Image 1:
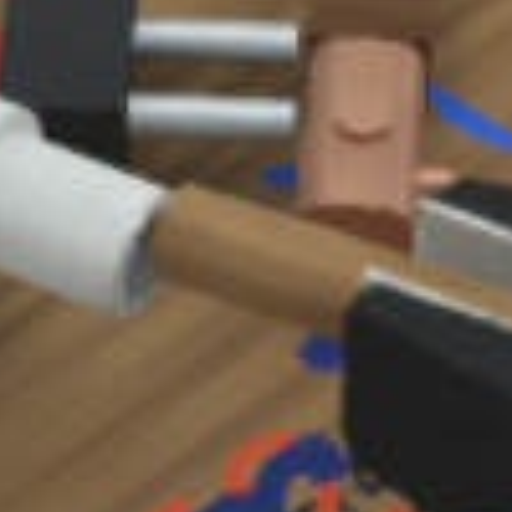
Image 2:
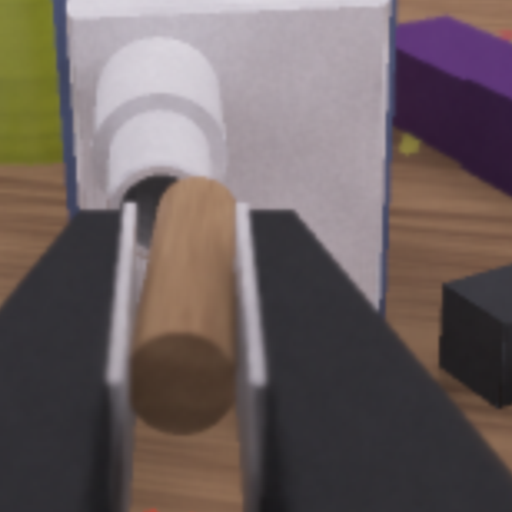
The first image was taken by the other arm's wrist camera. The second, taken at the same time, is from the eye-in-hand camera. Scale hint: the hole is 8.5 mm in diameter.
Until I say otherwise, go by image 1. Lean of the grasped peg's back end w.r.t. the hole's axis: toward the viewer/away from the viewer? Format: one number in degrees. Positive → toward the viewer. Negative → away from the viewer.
8
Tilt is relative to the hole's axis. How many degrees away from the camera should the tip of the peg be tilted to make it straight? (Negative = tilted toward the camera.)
-8°
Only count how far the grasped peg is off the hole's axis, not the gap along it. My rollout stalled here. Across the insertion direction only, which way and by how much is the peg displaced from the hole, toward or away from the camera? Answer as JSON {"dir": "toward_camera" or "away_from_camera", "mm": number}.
{"dir": "away_from_camera", "mm": 3}
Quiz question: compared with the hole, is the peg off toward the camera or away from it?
Away from it
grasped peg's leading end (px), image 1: (178, 232)
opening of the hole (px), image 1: (148, 256)
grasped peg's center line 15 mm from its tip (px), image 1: (332, 285)
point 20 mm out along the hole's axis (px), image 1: (365, 344)
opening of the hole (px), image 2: (160, 213)
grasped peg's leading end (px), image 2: (197, 215)
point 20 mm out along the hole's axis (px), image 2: (163, 306)
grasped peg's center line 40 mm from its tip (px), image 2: (181, 374)
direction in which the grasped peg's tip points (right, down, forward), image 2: [0.08, -0.31, 0.95]
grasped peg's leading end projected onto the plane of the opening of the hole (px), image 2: (197, 212)
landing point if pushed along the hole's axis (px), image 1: (170, 229)
